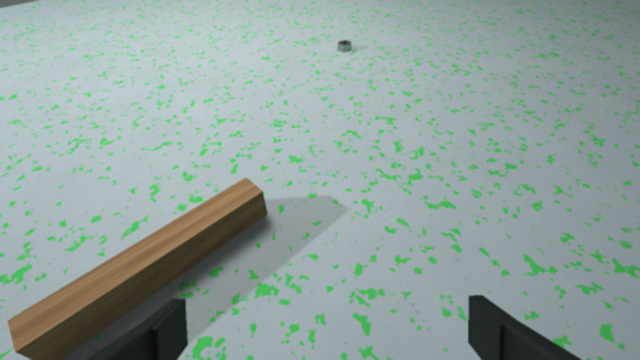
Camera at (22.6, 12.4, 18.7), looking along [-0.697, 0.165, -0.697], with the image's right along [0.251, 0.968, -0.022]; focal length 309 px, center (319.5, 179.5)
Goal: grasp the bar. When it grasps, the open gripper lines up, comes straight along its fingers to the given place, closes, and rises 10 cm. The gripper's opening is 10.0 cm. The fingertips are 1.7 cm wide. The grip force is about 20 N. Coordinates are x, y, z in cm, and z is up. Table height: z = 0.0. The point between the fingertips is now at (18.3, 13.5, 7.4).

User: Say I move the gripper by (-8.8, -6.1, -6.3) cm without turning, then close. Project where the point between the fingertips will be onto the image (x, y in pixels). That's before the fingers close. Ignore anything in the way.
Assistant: (204, 250)

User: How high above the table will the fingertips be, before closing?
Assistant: 1.2 cm

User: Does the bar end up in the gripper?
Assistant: No.
